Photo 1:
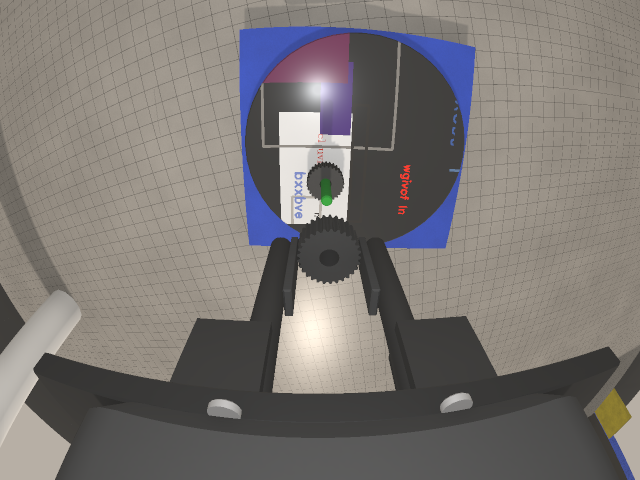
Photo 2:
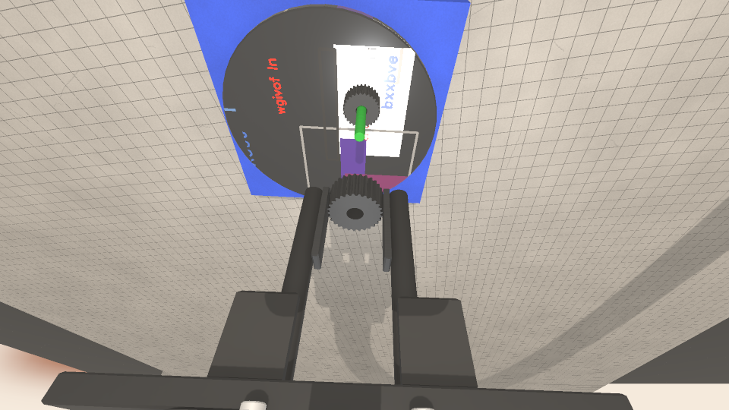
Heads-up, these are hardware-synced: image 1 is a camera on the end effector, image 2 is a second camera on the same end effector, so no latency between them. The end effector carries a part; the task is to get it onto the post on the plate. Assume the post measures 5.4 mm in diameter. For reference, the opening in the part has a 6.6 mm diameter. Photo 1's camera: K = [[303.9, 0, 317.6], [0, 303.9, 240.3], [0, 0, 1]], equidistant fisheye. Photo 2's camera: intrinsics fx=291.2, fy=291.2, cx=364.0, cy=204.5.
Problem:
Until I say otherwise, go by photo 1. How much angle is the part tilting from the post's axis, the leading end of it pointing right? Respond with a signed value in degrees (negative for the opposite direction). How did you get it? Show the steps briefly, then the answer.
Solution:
Leading end at (328, 241)
10 mm back along its center line: (329, 256)
If it were straight, that would be at (329, 256)
The difference has a component of 0.1 px right
At about 3.03 px/mm, that's 0.1 / 3.03 = 0.0 mm
Its tail end leans asin(0.0 / 10) = 0° that way
Answer: 0
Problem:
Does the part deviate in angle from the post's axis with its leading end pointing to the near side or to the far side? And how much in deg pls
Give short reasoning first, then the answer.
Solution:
Leading end at (328, 241)
10 mm back along its center line: (329, 256)
If it were straight, that would be at (329, 256)
The difference has a component of 0.0 px to the far side
At about 2.58 px/mm, that's 0.0 / 2.58 = 0.0 mm
Its tail end leans asin(0.0 / 10) = 0° that way
Answer: 0°
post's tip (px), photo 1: (326, 201)
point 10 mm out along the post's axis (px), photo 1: (327, 209)
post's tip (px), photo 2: (359, 137)
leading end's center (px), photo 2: (356, 193)
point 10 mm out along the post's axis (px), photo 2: (358, 149)
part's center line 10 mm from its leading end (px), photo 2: (355, 211)
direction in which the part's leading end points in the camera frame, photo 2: [0.03, -0.73, 0.69]
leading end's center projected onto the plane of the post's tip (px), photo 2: (360, 137)
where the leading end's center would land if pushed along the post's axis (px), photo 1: (325, 201)
